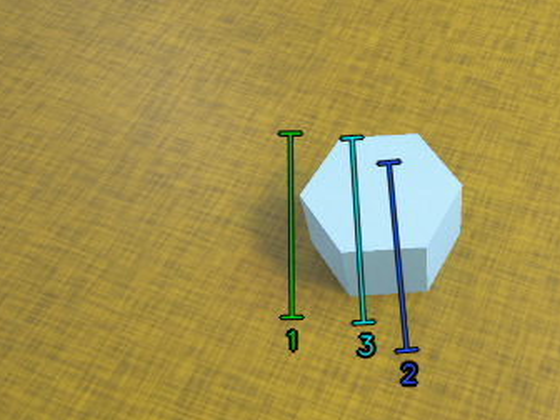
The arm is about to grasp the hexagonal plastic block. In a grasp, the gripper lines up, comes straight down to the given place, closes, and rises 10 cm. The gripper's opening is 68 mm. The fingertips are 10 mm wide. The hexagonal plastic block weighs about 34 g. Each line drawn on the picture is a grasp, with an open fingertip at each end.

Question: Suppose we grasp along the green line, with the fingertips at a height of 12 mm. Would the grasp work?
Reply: No.
